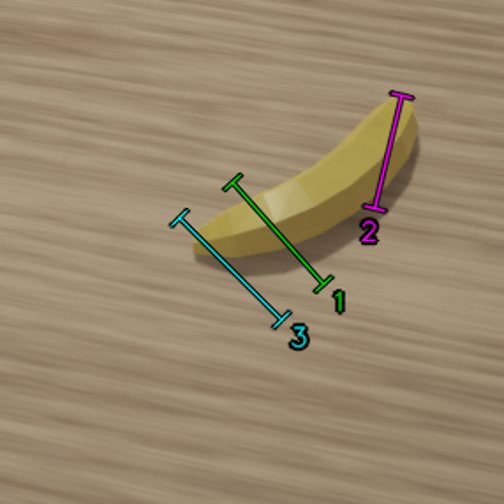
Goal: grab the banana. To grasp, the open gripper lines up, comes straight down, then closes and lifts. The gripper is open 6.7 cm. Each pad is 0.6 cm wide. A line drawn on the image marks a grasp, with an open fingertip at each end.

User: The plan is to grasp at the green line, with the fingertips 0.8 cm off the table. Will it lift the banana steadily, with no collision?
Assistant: Yes.
